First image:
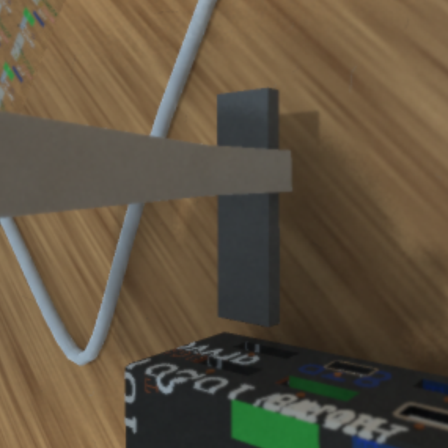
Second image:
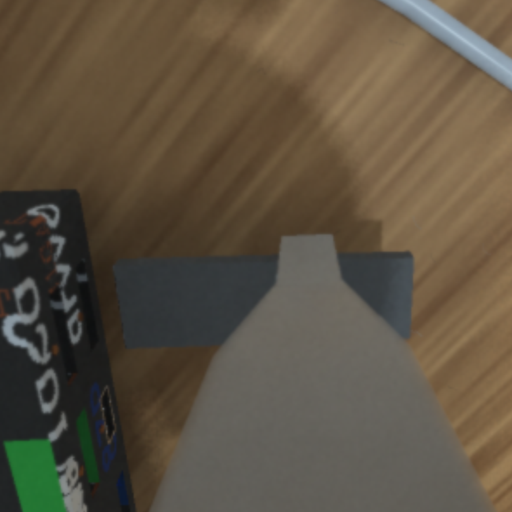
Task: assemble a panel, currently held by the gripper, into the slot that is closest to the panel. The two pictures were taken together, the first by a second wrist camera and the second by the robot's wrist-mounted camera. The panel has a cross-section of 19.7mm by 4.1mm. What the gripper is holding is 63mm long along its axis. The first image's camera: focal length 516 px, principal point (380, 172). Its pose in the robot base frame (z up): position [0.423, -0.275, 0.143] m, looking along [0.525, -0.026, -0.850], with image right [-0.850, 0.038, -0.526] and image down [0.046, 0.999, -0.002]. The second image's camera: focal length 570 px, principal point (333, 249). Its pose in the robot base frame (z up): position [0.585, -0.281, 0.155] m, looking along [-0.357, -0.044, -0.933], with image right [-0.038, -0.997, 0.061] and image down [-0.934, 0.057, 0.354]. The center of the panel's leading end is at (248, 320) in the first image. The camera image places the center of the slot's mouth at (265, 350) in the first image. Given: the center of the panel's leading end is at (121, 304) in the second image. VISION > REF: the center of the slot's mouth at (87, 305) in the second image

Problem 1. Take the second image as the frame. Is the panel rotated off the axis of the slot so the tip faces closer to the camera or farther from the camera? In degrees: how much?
0°
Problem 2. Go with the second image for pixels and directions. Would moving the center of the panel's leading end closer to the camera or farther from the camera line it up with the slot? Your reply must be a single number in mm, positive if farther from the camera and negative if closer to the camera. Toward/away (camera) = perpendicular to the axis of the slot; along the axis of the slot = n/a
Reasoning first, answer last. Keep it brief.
The second image: tip at (121, 304), slot at (87, 305)
The first image: tip at (248, 320), slot at (265, 350)
Let g be the gap along the axis, d the offset away from the second image's camera, and s the offset downward in the second image
s ≈ -0.1 mm
In the second image it looks 6.8 mm out along the axis: 0.94 g + 0.35 d = 6.8
In the first image it looks -4.5 mm across the axis (right is positive): 0.94 d + 0.34 s = -4.5
Solving: g = 9.0 mm, d = -4.8 mm
=> 4.8
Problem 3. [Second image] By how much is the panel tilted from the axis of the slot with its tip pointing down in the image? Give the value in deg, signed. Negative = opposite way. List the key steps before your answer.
Tip at (121, 304)
50 mm back along its center line: (351, 297)
If it were straight, that would be at (351, 295)
The difference has a component of 2.3 px down in the image
At about 4.53 px/mm, that's 2.3 / 4.53 = 0.5 mm
Its back end leans asin(0.5 / 50) = 1° that way, so its tip points up in the image
=> -1
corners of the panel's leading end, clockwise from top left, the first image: (217, 317), (229, 314), (279, 323), (269, 327)
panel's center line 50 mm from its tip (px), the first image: (247, 139)
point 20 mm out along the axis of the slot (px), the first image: (264, 278)
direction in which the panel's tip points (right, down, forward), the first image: [0.01, 1.00, -0.01]
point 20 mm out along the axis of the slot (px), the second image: (177, 302)
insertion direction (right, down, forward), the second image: [-1.00, 0.04, -0.05]
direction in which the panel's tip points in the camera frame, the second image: [-1.00, 0.03, -0.06]
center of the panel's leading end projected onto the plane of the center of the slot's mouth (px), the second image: (79, 306)
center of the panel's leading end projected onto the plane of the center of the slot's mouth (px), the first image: (248, 353)
